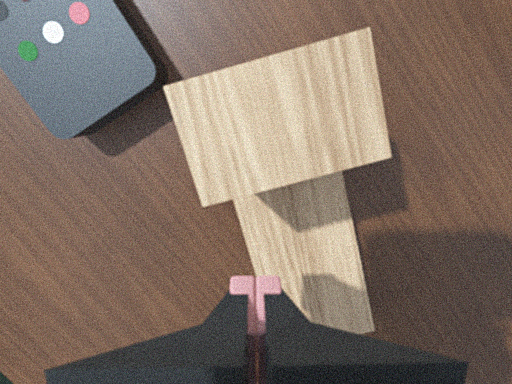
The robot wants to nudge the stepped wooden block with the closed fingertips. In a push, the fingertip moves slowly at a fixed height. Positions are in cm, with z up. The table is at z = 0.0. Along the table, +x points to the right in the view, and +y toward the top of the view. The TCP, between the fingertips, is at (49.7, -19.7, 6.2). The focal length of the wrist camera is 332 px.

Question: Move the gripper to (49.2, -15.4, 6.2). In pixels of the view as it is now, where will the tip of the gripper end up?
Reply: (236, 162)

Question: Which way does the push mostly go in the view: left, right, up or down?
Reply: up

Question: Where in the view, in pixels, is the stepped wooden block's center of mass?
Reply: (284, 167)

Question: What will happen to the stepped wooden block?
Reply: It slides, and turns clockwise by about 15° (seen from above).
